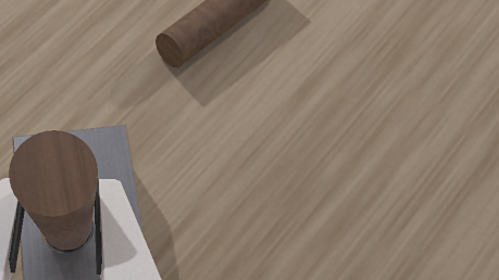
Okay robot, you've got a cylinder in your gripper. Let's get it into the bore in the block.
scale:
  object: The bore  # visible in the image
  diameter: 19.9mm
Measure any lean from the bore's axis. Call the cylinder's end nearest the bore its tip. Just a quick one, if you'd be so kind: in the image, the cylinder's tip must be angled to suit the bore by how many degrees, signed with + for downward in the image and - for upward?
+4°
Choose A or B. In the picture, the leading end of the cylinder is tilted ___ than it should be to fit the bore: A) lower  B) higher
B
